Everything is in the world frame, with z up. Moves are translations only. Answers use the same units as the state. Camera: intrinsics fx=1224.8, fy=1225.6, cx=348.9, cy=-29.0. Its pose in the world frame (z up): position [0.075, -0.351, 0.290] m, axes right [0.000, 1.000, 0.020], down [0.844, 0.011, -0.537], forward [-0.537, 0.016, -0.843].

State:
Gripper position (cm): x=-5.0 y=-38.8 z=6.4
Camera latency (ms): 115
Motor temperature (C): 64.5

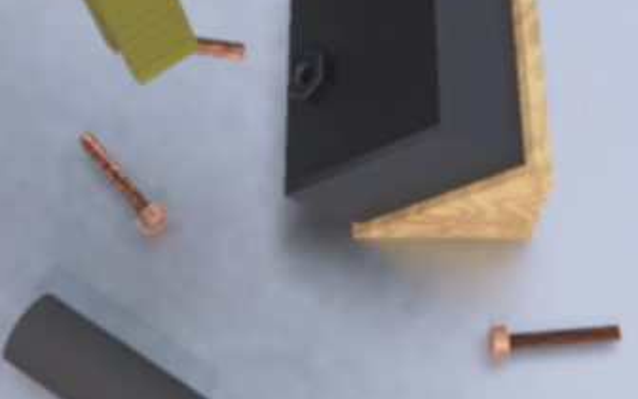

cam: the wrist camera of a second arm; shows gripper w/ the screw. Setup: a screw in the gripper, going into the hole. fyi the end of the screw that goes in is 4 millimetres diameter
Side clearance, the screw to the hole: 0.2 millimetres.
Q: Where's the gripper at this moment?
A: x=-5.0 y=-38.8 z=6.4
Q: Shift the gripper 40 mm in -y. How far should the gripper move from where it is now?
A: x=0.0 y=-4.0 z=0.0
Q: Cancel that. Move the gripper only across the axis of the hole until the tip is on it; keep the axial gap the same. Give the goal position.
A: x=-5.4 y=-39.0 z=6.1
